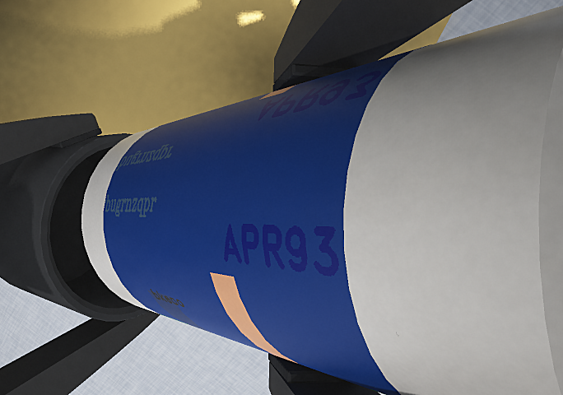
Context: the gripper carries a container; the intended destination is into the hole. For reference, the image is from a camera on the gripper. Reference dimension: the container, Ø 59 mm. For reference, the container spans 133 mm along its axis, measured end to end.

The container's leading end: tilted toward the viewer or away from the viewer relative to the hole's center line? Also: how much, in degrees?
away, 10°
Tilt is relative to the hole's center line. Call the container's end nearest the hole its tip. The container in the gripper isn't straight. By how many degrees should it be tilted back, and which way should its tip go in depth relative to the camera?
10°, tip toward the camera
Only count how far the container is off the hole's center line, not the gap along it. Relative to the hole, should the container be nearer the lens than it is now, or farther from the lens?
Farther
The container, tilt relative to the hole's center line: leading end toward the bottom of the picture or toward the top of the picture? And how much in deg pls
down, 2°
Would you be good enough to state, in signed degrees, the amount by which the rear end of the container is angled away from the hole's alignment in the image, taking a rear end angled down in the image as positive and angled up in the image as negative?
-2°
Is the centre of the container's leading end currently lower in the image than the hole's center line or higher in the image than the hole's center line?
higher
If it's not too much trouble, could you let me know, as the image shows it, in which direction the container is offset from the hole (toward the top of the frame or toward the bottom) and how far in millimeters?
Toward the top of the frame, 5 mm
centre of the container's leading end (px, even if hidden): (166, 218)
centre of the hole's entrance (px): (129, 227)
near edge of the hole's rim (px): (53, 218)
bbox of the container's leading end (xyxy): [85, 135, 231, 301]
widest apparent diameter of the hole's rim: 164 px
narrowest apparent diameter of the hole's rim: 135 px
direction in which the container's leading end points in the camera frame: [-0.58, 0.02, 0.81]
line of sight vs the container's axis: 30°
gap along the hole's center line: 26 mm
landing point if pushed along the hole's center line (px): (121, 213)
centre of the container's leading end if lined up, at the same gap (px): (174, 233)
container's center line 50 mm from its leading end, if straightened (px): (290, 231)
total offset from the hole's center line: 7 mm
